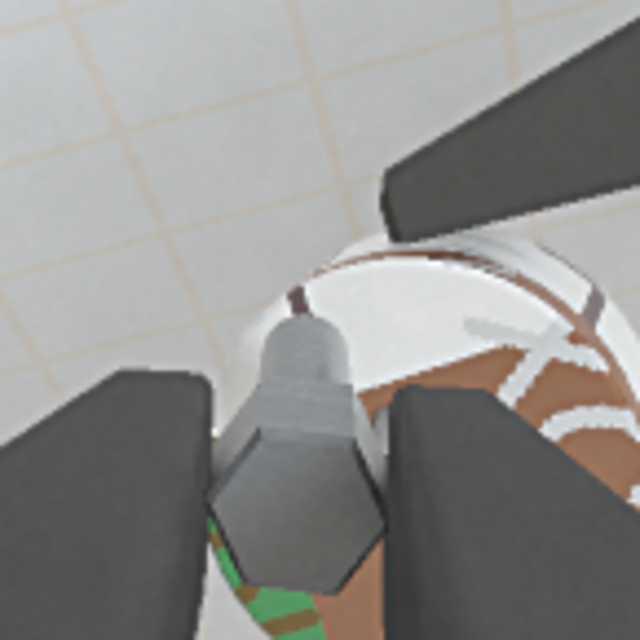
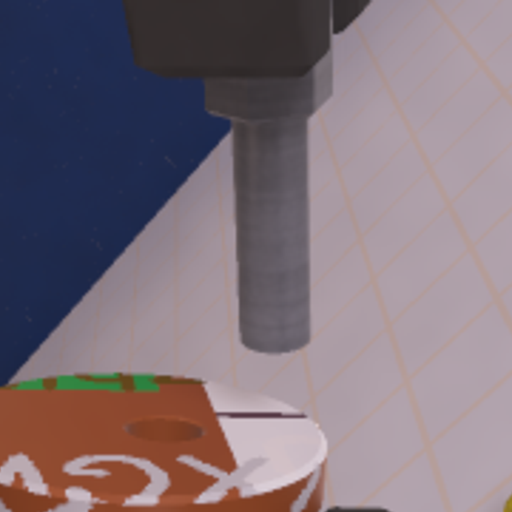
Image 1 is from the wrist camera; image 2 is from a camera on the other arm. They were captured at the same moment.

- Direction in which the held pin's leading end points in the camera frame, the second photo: [0.10, 0.89, 0.44]
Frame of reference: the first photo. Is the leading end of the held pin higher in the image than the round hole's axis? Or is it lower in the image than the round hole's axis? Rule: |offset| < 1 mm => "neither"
Higher
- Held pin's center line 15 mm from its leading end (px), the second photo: [271, 194]
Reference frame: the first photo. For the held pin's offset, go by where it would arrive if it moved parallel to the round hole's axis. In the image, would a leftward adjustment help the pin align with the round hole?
No
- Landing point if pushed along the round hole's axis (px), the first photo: [328, 334]
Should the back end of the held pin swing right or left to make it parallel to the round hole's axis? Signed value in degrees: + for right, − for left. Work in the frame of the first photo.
-12
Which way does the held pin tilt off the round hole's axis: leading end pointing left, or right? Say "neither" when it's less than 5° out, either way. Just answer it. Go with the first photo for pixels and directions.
Left
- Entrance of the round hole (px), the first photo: [407, 447]
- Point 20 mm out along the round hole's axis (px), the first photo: [358, 520]
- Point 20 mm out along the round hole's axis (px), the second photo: [172, 227]
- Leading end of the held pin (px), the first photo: [305, 357]
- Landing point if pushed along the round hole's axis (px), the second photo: [270, 420]
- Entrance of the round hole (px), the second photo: [165, 428]
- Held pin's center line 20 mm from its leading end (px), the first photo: [301, 435]
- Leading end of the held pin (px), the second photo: [275, 337]
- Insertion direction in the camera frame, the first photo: [0.29, -0.08, 0.95]
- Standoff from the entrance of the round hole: 8.6 mm
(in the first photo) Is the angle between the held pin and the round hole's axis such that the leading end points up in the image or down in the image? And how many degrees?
Up, 2°
